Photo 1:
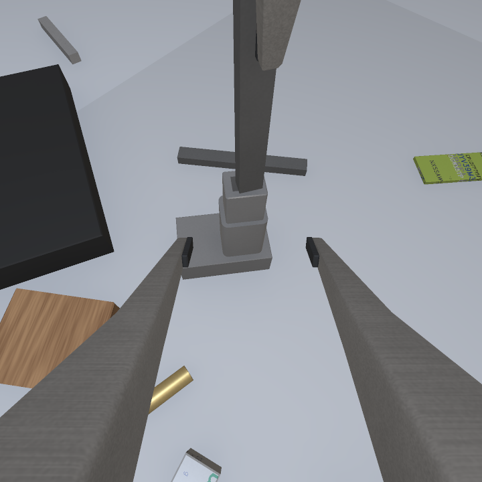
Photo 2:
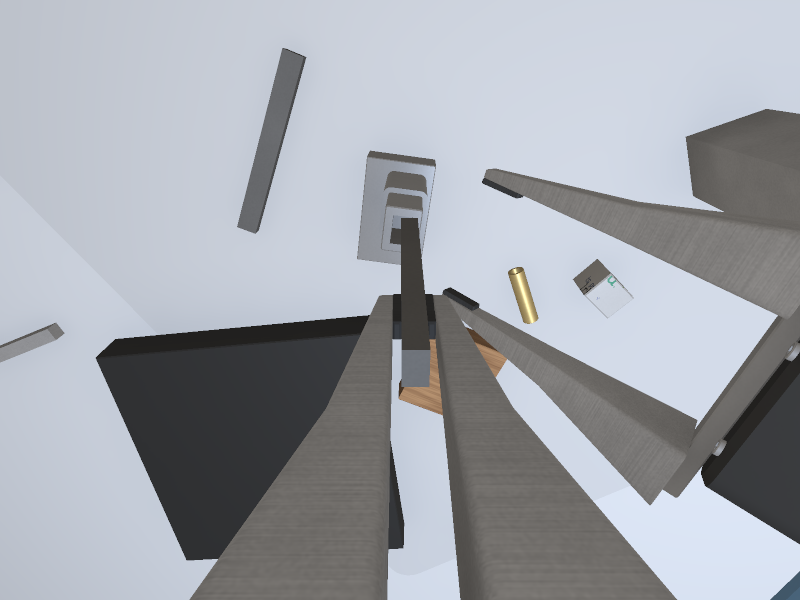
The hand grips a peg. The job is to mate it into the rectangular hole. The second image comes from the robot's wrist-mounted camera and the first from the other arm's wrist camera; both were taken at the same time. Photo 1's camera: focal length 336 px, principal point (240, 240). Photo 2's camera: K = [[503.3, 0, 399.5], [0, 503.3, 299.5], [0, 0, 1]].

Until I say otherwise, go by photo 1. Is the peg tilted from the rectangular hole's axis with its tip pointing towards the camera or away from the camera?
away
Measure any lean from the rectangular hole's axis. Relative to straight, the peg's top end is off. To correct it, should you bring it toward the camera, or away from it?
away
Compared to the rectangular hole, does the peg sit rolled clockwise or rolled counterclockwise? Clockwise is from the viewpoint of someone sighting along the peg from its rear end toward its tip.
counterclockwise
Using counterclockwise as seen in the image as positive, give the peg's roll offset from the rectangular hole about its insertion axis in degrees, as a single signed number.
7
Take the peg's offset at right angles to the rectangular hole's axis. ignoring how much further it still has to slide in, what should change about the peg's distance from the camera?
make it farther
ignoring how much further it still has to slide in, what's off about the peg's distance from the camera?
it's too close
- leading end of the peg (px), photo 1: (248, 184)
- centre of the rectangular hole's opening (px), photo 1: (244, 182)
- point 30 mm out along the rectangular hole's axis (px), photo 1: (248, 125)
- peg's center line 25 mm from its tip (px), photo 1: (251, 140)
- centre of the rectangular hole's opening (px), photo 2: (401, 230)
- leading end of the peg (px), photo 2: (409, 230)
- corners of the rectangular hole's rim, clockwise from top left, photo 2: (393, 215), (413, 217), (409, 245), (389, 243)
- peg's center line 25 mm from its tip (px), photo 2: (410, 257)
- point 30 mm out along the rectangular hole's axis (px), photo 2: (398, 261)
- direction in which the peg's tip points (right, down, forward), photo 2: [0.00, -0.47, 0.89]
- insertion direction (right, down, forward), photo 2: [0.03, -0.44, 0.90]
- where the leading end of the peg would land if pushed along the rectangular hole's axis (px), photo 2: (409, 228)
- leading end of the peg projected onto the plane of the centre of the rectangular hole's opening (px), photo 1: (248, 187)
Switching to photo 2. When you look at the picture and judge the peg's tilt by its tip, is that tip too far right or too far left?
The tip is too far left.
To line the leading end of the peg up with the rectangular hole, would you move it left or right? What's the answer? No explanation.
left
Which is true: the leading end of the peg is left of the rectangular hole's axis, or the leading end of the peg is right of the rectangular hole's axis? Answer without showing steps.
right
